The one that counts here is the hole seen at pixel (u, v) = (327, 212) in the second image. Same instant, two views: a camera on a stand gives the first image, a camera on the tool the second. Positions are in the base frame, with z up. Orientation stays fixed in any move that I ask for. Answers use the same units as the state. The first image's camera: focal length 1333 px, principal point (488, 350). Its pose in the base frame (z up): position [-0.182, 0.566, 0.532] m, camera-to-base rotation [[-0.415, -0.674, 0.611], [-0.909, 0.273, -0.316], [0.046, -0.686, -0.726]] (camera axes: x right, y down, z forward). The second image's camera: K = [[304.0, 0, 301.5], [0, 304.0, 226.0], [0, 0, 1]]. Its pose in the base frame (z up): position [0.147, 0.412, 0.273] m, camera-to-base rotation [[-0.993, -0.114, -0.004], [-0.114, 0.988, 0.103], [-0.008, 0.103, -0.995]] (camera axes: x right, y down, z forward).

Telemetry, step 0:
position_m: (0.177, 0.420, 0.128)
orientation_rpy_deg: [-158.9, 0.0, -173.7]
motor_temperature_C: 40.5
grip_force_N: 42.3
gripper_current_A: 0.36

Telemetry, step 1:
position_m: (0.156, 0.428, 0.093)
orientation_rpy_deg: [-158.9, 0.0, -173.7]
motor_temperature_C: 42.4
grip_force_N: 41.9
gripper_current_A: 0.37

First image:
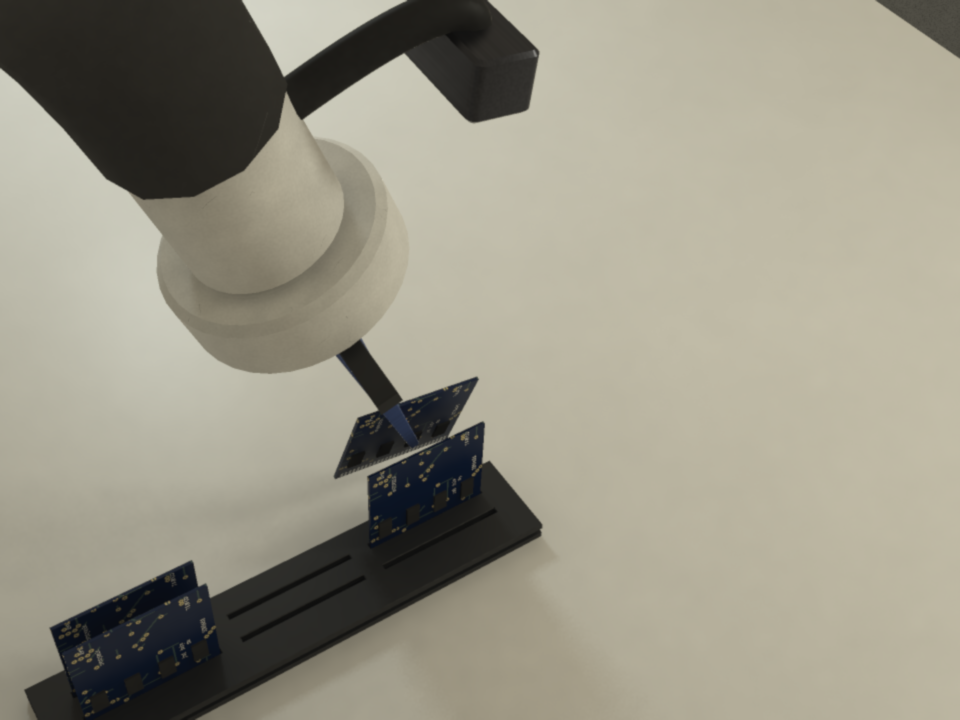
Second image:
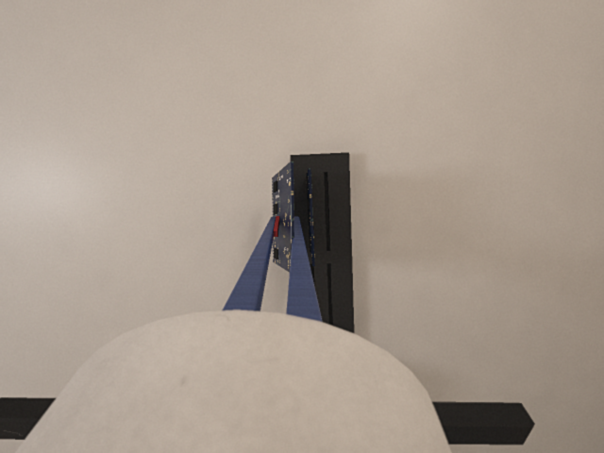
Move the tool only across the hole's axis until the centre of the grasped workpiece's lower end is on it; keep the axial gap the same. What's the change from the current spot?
(-0.037, -0.008, 0.000)
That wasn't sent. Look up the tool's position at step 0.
(0.177, 0.420, 0.128)
